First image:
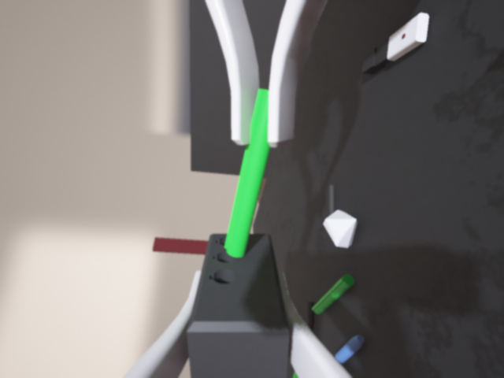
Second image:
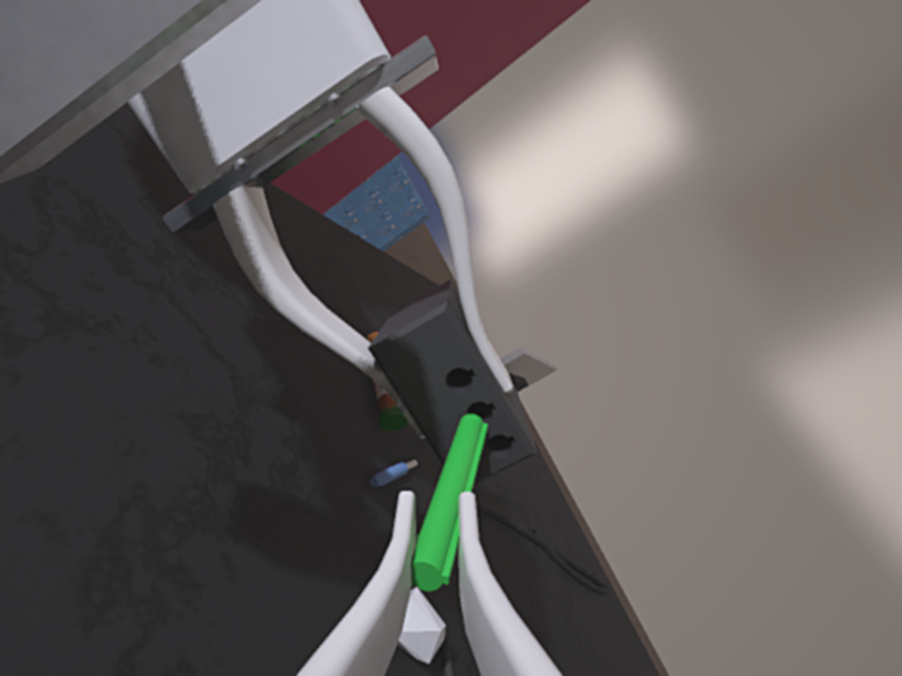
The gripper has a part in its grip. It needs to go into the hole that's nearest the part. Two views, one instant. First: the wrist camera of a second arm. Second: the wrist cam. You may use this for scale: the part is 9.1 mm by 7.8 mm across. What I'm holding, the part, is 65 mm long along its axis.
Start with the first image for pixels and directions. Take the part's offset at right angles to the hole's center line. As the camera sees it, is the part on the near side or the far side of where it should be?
the far side

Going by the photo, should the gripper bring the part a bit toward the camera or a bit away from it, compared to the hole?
A bit toward the camera, 1.3 mm.

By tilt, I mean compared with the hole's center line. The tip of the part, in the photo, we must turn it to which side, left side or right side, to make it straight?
right

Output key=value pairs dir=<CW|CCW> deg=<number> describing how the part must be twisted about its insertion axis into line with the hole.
dir=CCW deg=31.3

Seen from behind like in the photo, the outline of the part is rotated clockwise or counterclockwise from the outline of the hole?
clockwise

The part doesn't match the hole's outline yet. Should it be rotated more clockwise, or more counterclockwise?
It should be rotated more counterclockwise.

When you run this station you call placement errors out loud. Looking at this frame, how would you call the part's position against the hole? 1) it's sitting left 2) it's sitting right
2
